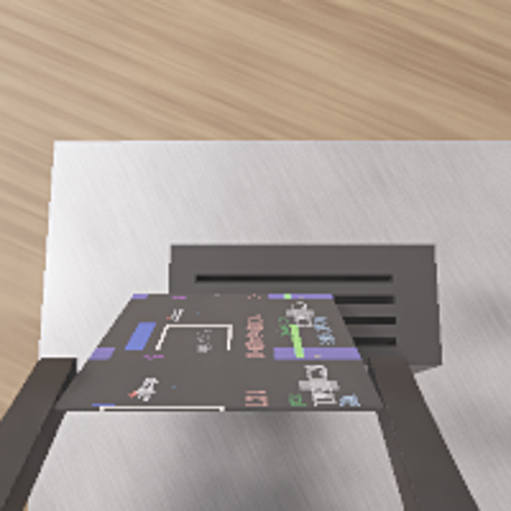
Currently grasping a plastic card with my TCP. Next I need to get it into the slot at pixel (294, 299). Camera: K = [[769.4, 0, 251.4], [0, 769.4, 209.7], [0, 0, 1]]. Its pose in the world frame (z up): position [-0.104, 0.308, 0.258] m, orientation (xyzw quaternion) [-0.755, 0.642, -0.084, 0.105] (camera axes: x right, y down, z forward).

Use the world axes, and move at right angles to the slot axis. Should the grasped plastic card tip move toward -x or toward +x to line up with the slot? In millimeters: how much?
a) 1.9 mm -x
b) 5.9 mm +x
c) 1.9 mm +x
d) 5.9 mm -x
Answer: c
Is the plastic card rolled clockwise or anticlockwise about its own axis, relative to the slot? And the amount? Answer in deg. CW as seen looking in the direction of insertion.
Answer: 0°
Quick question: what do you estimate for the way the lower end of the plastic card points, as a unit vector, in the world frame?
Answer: [0.36, 0.07, -0.93]
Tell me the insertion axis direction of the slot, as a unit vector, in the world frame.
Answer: [0.00, 0.00, -1.00]
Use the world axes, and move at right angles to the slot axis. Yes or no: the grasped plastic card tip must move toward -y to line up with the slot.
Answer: Yes
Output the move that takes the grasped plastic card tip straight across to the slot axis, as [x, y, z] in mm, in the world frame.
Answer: [1.9, -17.1, 0.0]
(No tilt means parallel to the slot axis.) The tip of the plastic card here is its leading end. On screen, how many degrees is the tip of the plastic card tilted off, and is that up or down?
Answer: 22°, up
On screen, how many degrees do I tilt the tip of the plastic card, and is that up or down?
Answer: 22°, down
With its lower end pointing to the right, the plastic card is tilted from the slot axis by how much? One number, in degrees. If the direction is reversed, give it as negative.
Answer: 0
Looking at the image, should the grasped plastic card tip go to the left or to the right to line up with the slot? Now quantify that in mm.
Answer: Right, 17.1 mm
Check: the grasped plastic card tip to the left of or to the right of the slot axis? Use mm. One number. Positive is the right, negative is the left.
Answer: -17.1
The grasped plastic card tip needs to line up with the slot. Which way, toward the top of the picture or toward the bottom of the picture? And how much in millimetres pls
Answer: Down, 0.9 mm
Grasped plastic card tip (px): [232, 295]
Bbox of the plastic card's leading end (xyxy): [139, 293, 325, 296]
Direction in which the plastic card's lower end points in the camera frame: [0.00, -0.11, 0.99]
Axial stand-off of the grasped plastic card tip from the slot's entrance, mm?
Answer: Hard to tell when looking along the axis: probably 0 to 8 mm. A side view would settle it.
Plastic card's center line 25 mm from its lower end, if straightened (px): [229, 278]
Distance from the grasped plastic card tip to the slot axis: 17.2 mm
